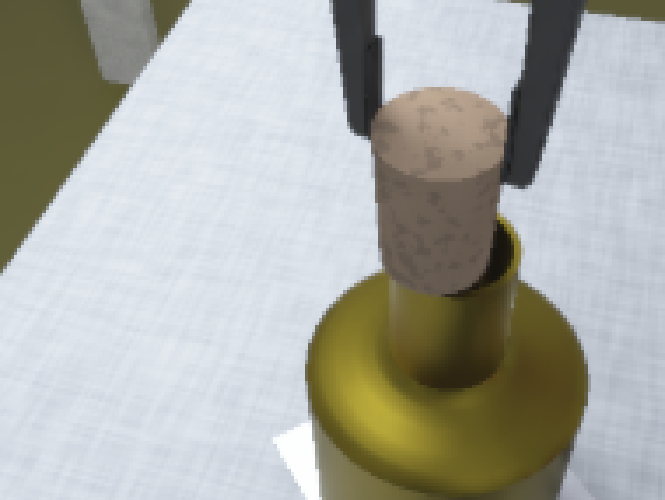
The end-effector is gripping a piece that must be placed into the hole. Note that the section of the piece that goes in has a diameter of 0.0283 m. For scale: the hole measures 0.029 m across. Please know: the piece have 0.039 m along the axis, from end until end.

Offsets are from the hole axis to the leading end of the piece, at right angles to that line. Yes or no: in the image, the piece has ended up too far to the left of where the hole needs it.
Yes

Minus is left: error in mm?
-5 mm

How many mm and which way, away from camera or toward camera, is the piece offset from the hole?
4 mm toward the camera.

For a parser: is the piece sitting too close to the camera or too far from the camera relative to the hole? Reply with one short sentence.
It is too close to the camera.
